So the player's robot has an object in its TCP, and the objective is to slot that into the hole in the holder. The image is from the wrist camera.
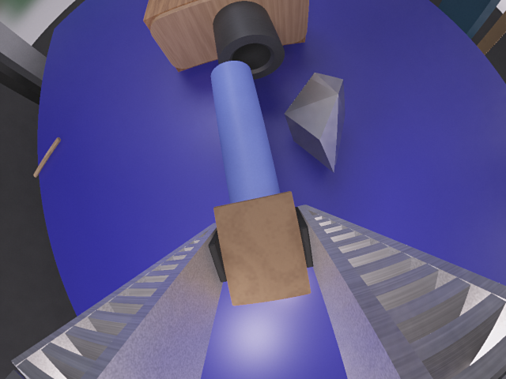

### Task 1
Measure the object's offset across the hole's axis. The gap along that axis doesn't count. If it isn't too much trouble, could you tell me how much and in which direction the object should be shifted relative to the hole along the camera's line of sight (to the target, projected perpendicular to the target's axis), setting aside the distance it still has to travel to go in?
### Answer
7 mm away from the camera
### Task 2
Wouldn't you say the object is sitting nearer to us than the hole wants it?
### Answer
Yes
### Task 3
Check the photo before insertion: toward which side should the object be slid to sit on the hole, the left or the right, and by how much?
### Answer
The right, 14 mm
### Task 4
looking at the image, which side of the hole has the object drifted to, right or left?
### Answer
left
